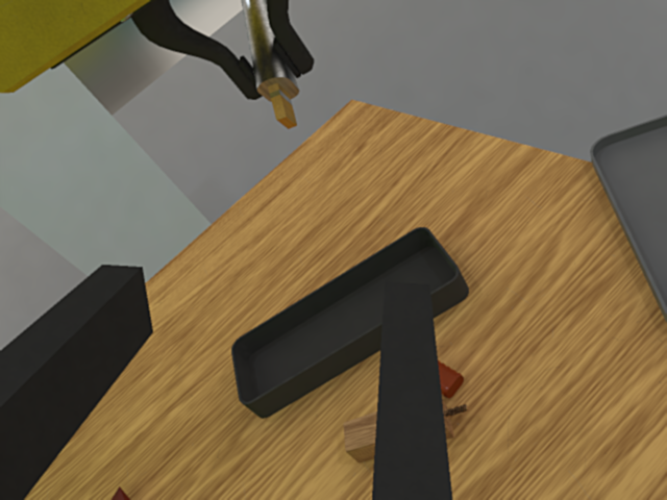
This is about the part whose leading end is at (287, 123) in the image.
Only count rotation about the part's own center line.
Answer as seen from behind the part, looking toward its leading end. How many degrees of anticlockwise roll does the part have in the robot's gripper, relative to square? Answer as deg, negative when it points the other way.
7
